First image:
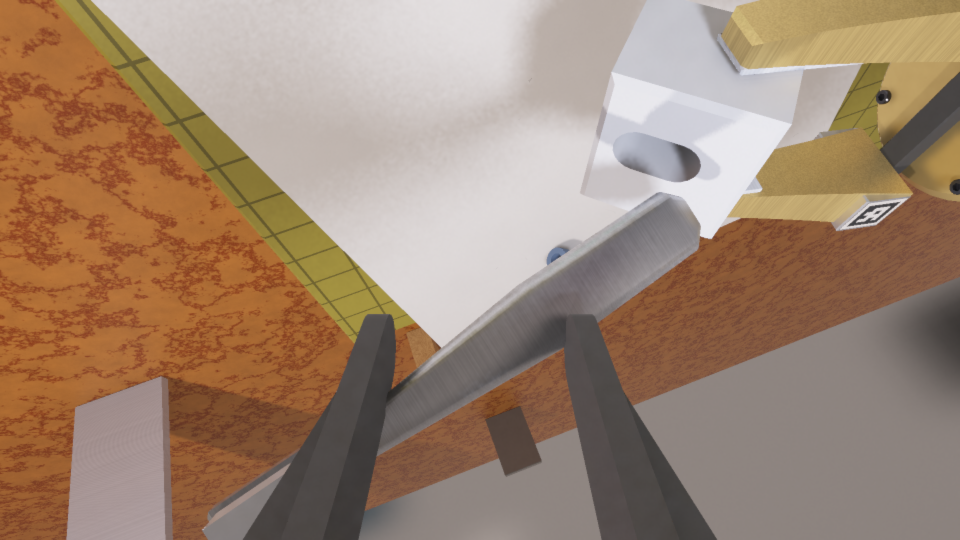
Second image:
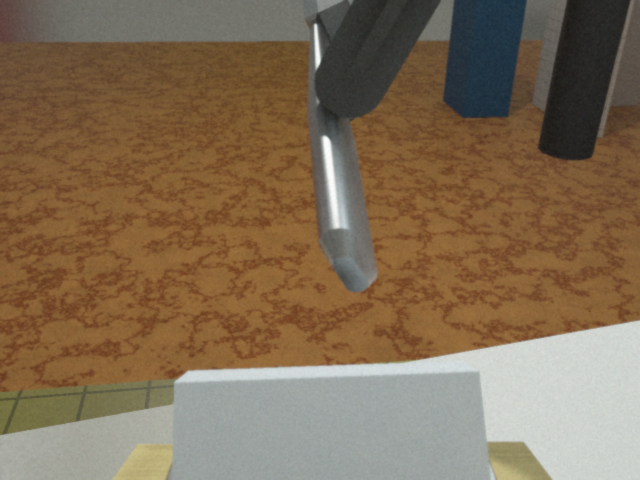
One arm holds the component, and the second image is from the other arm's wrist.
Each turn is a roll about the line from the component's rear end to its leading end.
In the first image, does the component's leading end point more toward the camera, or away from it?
Away

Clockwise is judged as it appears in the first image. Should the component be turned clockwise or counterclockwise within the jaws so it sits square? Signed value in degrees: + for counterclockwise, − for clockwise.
24

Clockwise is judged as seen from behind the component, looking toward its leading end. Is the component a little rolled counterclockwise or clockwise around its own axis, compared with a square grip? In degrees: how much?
Clockwise, 24°

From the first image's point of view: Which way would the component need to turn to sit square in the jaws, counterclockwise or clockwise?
Counterclockwise
